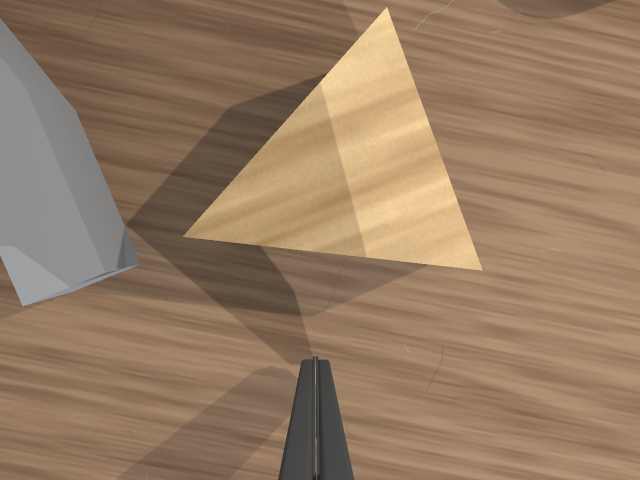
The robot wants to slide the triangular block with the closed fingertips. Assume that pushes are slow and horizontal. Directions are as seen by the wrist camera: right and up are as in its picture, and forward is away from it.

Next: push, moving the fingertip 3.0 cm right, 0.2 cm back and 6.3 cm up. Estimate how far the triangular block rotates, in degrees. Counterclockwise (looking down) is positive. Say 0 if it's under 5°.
45

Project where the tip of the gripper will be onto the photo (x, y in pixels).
(413, 169)

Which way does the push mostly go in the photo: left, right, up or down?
up

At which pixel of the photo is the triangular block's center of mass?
(346, 179)

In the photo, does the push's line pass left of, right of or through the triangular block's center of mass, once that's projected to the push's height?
Right of it
